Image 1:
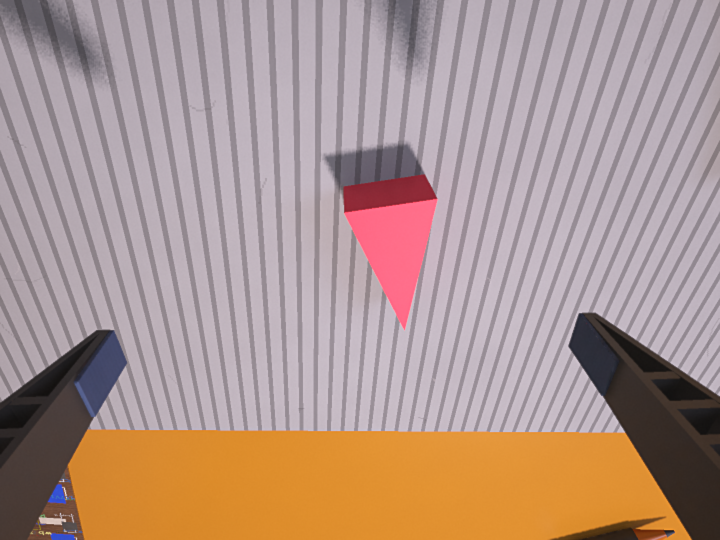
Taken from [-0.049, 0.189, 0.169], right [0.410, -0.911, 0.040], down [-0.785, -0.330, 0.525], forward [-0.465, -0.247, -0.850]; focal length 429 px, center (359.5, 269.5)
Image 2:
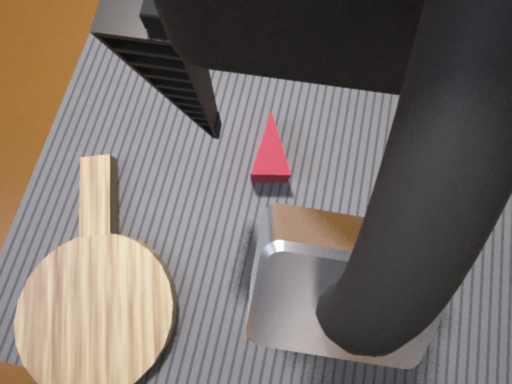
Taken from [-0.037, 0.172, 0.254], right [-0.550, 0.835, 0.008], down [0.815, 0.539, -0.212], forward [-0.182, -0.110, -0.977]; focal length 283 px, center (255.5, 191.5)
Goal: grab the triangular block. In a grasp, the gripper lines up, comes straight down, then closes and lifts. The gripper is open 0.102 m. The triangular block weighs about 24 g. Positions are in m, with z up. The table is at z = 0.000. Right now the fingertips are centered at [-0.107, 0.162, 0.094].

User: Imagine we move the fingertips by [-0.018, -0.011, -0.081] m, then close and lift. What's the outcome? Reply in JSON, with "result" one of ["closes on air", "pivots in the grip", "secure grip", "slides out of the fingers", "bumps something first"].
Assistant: {"result": "secure grip"}

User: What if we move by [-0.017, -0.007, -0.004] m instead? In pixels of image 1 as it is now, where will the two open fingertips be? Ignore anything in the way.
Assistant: [145, 391] and [543, 376]

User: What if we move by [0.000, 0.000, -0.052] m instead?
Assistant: [190, 238] and [500, 229]

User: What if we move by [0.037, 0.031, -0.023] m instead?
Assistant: [41, 110] and [521, 99]
